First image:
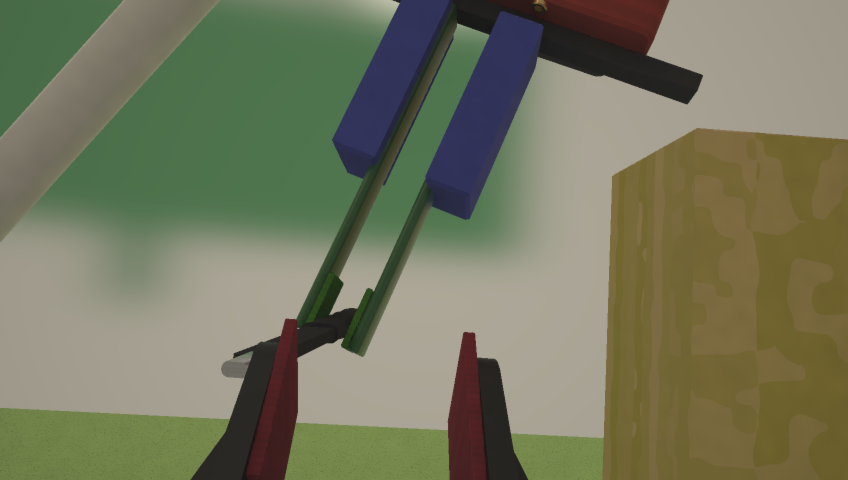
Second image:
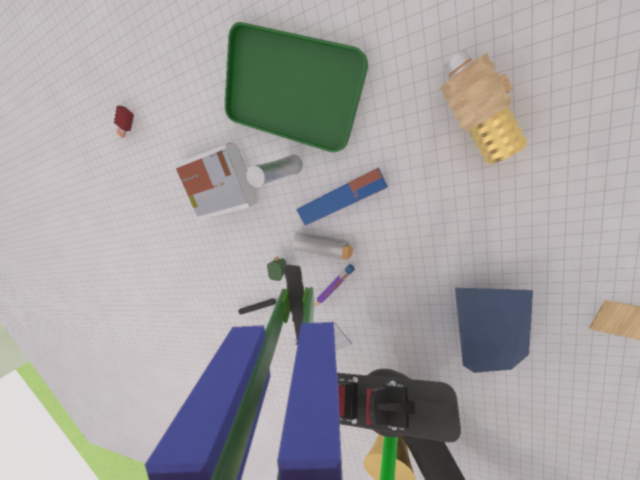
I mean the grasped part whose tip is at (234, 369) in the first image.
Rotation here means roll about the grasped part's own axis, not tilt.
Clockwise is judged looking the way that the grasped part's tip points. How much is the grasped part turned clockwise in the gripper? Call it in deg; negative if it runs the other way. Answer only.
19.5
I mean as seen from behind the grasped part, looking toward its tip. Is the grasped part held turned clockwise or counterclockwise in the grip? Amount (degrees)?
Clockwise, 19.5°
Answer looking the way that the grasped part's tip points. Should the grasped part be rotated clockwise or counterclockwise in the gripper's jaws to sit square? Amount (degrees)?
Counterclockwise, 19.5°
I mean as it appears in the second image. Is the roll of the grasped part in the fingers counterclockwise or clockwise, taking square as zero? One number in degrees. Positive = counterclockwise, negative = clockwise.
-19.5
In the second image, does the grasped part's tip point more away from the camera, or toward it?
Away
